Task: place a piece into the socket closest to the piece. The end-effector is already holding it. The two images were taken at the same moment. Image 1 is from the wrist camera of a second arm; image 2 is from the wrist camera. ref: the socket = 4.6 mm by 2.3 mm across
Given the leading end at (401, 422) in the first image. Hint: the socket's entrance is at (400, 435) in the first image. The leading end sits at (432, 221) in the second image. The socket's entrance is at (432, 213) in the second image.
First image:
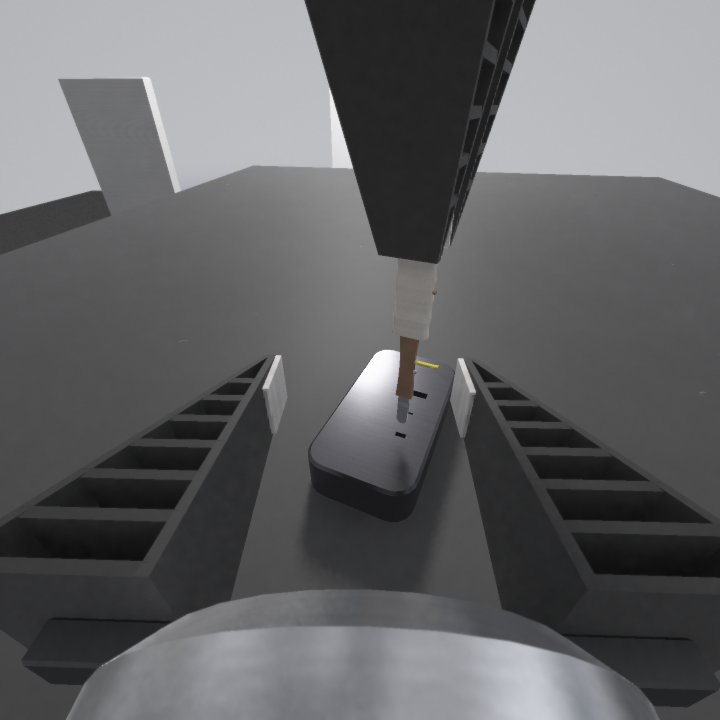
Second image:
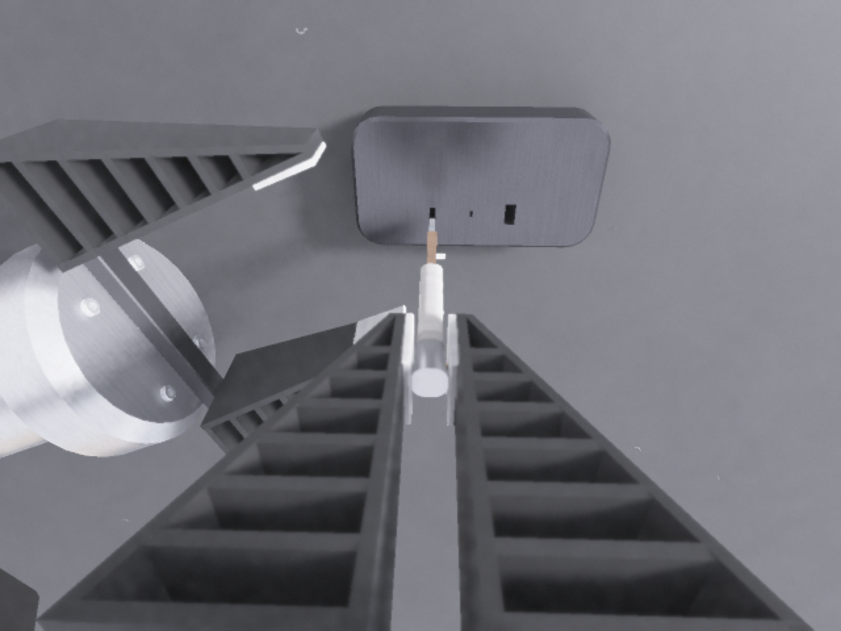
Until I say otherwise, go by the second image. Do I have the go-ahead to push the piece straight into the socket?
Yes. It's lined up and straight, so slide it straight in.
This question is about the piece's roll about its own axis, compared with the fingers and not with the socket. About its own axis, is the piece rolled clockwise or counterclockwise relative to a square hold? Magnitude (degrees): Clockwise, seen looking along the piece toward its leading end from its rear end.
0 deg
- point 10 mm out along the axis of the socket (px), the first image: (402, 418)
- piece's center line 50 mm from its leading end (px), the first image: (412, 315)
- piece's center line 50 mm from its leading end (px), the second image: (431, 296)
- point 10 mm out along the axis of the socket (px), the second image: (432, 224)
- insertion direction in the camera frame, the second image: [0.03, -0.56, 0.83]
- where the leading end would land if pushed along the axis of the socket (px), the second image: (432, 213)
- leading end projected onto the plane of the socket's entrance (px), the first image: (400, 435)
